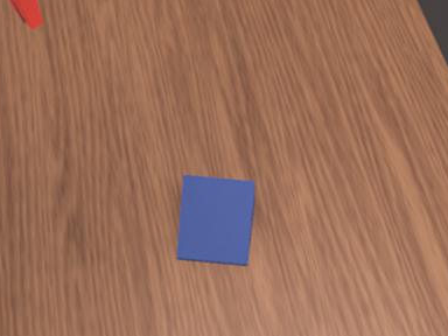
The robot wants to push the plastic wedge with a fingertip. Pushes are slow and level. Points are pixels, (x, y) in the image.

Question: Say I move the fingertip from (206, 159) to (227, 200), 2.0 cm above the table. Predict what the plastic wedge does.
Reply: It slides, and turns clockwise by about 25° (seen from above).
